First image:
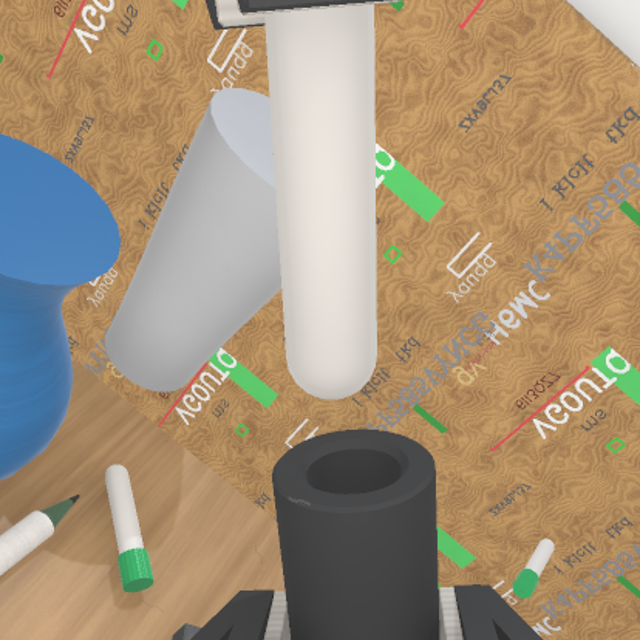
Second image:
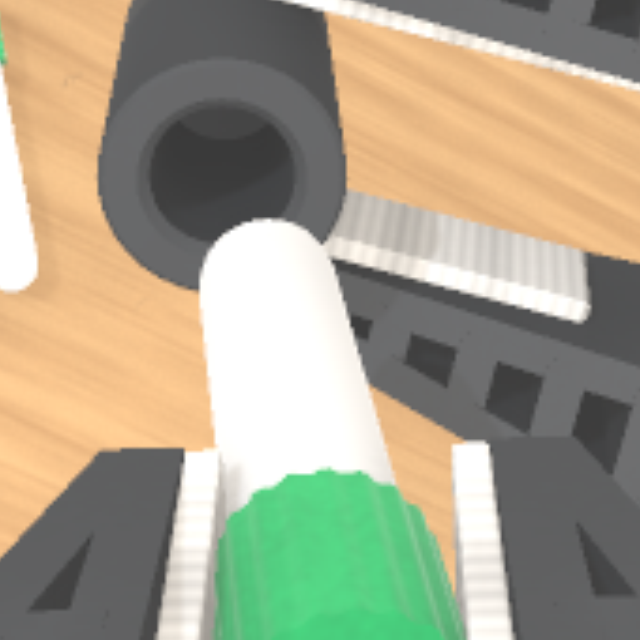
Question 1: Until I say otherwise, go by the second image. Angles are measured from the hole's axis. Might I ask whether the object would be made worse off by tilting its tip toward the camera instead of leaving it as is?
No
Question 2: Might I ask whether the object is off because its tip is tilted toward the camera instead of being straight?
No
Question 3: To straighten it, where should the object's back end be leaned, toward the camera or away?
It should be leaned away from the camera.
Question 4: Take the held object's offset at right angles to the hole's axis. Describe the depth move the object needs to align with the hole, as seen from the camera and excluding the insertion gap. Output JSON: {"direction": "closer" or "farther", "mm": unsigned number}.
{"direction": "closer", "mm": 1.9}
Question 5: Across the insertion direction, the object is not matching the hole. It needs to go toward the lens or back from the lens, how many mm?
Toward the lens, 1.9 mm.
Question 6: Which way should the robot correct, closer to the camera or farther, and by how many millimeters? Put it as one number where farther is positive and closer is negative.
-1.9 mm
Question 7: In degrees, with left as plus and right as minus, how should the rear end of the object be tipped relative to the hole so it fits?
+4°
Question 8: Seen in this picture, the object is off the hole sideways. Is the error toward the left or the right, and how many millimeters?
Toward the right, 2.7 mm
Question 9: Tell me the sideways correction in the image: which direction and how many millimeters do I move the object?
Left, 2.7 mm
